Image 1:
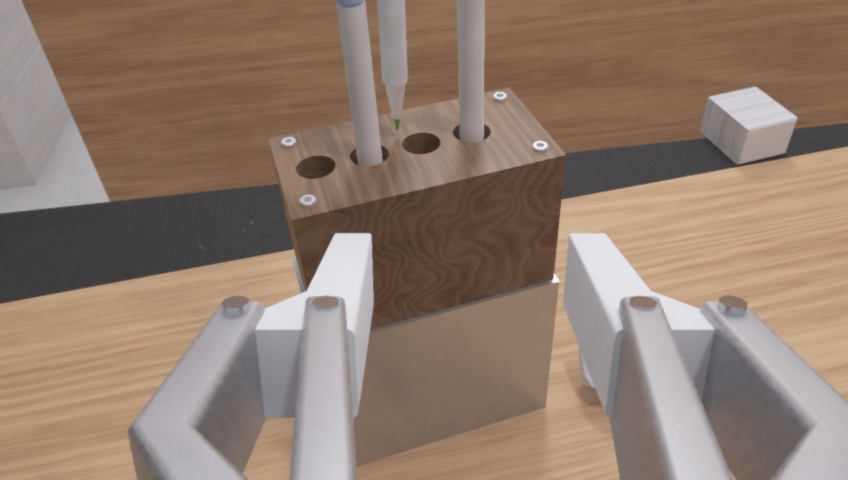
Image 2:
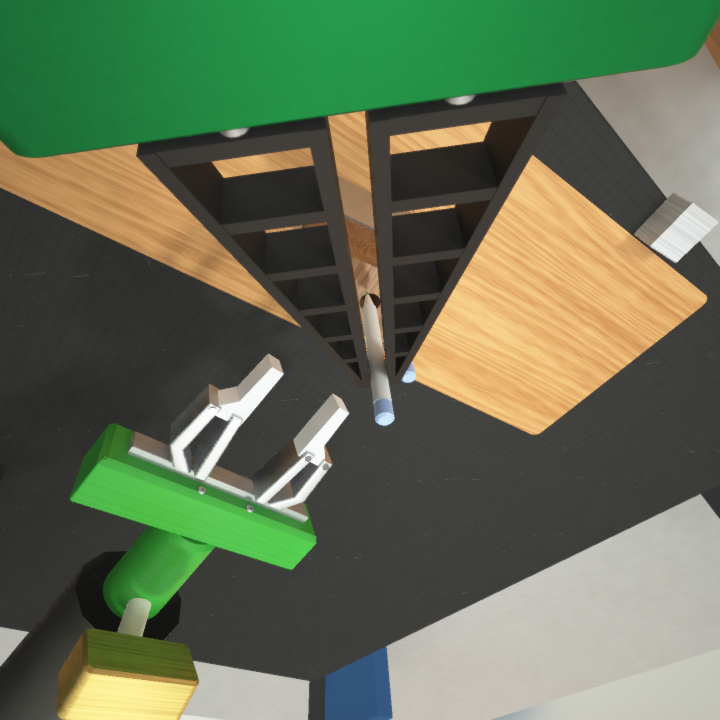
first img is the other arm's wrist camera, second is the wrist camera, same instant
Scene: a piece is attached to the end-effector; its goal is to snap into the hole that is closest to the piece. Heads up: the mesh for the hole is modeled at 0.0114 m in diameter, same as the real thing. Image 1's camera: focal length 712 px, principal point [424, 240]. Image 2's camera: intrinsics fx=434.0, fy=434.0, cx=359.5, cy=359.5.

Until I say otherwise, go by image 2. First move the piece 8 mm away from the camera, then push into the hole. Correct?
Yes. It's already straight, so go ahead.
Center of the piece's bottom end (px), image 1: [397, 129]
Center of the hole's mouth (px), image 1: [421, 143]
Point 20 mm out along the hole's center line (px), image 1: [417, 82]
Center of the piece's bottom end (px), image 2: [366, 292]
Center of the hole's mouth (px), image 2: [369, 302]
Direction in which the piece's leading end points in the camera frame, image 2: [-0.06, -0.66, 0.75]
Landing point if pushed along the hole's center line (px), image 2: [366, 289]
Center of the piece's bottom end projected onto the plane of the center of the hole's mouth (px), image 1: [398, 136]
